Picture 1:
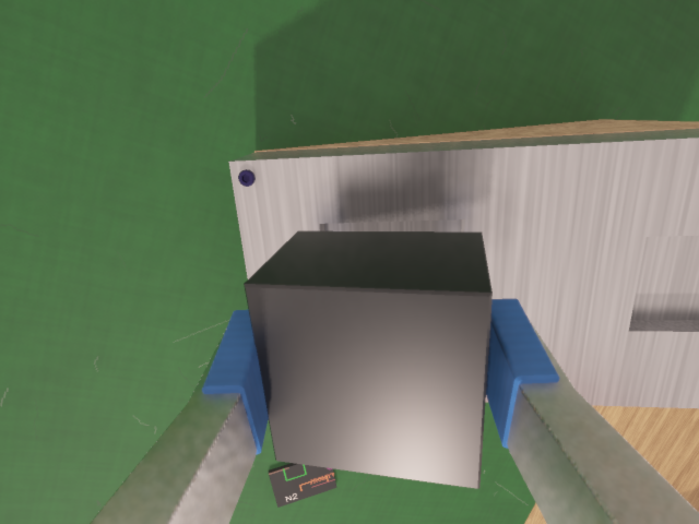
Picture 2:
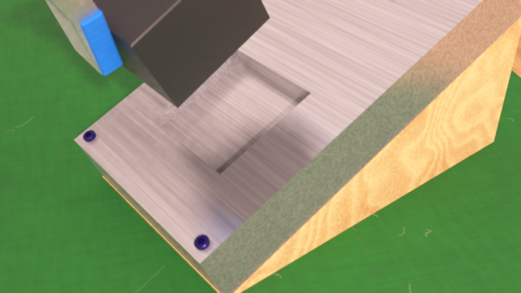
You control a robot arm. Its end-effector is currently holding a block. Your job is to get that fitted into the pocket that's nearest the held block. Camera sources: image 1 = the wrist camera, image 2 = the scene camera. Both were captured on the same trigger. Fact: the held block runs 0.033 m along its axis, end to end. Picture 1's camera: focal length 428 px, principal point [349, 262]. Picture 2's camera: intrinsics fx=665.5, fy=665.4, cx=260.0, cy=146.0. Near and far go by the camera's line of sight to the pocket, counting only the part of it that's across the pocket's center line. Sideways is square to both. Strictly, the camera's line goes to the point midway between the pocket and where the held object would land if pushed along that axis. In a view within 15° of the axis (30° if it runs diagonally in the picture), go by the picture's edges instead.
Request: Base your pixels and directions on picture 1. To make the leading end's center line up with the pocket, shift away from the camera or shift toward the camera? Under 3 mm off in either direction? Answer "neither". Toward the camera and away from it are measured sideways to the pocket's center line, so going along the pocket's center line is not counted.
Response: away

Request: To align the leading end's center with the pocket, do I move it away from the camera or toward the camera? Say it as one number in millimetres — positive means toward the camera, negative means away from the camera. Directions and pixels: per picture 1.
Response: -8

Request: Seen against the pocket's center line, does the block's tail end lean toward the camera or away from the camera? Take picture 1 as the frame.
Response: away

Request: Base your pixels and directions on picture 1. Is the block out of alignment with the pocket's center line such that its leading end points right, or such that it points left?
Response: right

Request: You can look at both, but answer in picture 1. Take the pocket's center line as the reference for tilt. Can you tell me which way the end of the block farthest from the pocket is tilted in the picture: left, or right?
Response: Left

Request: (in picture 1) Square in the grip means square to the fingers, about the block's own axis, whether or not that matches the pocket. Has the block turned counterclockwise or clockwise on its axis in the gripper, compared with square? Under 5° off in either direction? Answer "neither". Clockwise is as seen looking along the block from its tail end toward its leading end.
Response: neither
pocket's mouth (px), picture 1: [392, 287]
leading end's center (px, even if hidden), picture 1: [388, 311]
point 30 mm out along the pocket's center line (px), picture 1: [388, 331]
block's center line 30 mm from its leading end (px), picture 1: [368, 382]
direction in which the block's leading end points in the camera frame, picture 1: [0.22, -0.39, 0.90]
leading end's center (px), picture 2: [187, 38]
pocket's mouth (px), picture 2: [228, 106]
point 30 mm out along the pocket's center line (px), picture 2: [201, 52]
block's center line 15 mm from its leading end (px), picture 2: [169, 10]
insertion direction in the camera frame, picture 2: [0.30, 0.62, 0.73]
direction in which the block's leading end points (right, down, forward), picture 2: [0.35, 0.53, 0.77]
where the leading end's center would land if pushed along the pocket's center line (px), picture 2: [217, 98]
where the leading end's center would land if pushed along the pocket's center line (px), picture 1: [392, 267]
